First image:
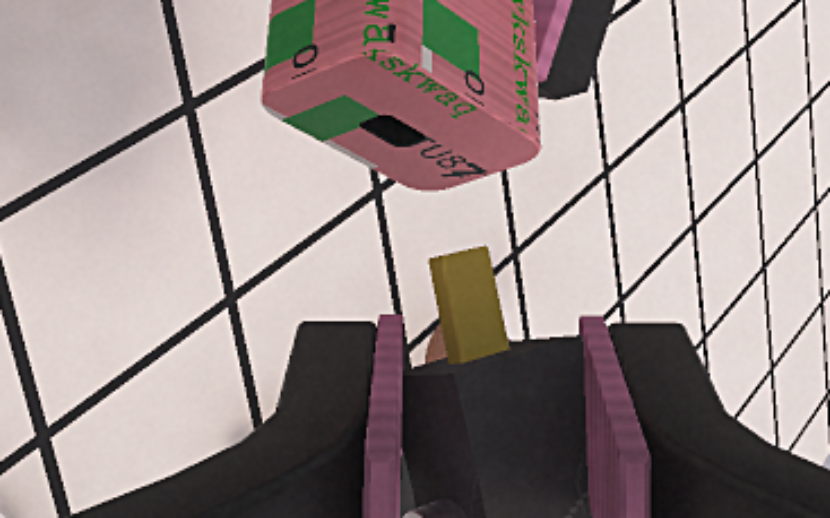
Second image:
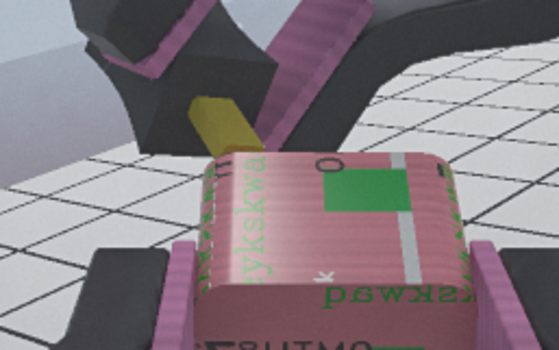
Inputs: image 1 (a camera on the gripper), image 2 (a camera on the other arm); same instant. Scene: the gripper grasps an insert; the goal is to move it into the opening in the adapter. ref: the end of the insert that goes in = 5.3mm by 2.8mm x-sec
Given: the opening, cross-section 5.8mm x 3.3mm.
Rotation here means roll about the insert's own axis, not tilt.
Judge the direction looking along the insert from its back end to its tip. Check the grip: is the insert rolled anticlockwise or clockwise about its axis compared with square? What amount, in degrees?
30 degrees clockwise

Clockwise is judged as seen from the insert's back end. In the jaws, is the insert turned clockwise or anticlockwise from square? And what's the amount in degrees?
30 degrees clockwise

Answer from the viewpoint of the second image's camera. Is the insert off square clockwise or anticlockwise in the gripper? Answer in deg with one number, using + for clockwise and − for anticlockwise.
-30
